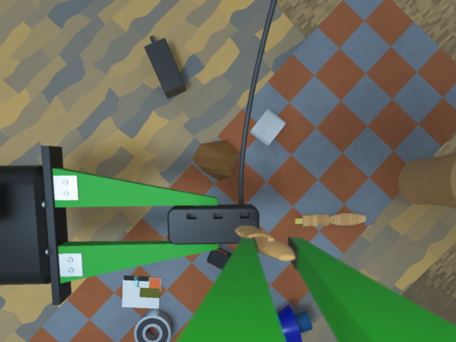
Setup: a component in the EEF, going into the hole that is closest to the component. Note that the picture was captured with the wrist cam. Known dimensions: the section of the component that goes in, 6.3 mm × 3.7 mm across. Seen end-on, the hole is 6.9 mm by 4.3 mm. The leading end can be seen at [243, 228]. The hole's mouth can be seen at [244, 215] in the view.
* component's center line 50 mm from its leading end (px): [263, 241]
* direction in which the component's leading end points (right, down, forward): [-0.15, -0.05, 0.99]
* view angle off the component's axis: 14 degrees
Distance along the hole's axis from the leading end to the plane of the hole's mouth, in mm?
Can't tell exactly when looking along the axis: roughly 8 to 33 mm. A look from the side would help.
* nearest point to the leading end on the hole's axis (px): [248, 222]
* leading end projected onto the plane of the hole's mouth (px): [240, 221]
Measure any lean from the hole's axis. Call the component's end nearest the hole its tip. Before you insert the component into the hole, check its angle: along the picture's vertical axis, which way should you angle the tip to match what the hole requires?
Up
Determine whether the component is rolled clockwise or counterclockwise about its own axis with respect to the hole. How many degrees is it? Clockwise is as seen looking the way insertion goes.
0 degrees
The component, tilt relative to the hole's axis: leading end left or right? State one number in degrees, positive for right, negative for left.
-6
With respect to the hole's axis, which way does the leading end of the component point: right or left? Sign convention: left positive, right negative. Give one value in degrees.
6
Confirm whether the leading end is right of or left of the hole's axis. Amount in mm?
left, 3 mm
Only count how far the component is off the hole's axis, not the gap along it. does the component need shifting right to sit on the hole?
yes
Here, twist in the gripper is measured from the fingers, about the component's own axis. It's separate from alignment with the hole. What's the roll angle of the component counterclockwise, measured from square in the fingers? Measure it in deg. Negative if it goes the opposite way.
0
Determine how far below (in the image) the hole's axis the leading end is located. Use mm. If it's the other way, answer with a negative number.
4
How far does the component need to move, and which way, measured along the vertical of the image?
4 mm toward the top
